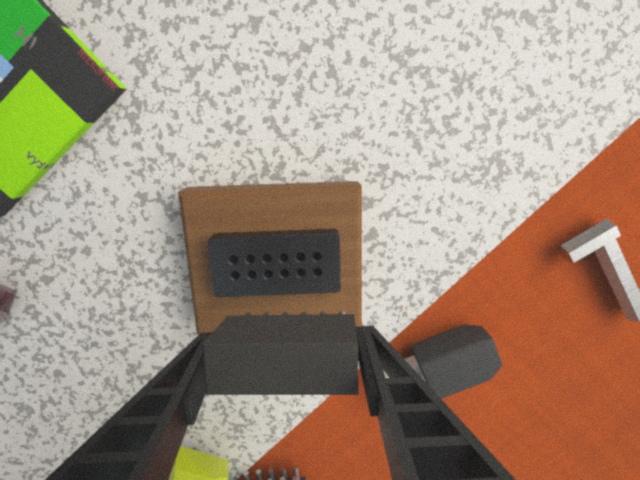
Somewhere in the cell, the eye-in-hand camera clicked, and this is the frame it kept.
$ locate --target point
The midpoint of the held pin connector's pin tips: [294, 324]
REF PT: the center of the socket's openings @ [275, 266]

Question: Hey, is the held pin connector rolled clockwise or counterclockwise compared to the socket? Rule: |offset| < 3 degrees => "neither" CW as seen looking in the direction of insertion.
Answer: neither

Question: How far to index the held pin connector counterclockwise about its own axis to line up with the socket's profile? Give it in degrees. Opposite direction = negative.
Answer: 0

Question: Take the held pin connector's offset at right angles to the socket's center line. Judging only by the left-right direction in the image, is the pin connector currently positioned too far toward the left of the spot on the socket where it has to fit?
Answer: No

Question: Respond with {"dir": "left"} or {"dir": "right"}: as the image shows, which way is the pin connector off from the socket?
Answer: {"dir": "right"}

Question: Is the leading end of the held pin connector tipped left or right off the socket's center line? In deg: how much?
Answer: right, 6 degrees

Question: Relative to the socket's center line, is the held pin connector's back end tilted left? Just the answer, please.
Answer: yes

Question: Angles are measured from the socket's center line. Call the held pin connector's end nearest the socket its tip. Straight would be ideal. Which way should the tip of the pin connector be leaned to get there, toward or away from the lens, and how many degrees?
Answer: Toward the lens, 8°

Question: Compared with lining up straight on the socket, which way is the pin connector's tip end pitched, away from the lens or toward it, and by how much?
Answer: Away from the lens, 8°

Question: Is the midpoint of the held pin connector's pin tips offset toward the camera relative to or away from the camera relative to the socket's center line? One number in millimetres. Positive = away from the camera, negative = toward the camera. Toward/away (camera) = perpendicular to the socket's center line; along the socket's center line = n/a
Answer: 9.2

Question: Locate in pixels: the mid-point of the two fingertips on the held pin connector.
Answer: [288, 338]

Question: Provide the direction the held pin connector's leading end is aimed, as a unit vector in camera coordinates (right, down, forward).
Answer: [0.05, -0.13, 0.99]

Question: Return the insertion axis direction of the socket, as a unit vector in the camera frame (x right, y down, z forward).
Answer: [-0.03, -0.28, 0.96]

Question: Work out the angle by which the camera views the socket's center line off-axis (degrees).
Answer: 21 degrees

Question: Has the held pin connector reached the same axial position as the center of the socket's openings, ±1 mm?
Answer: no

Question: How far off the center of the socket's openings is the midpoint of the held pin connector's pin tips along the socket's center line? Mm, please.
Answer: 18.0 mm

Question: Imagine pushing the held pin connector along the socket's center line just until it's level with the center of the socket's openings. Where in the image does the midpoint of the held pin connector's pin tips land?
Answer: [296, 296]
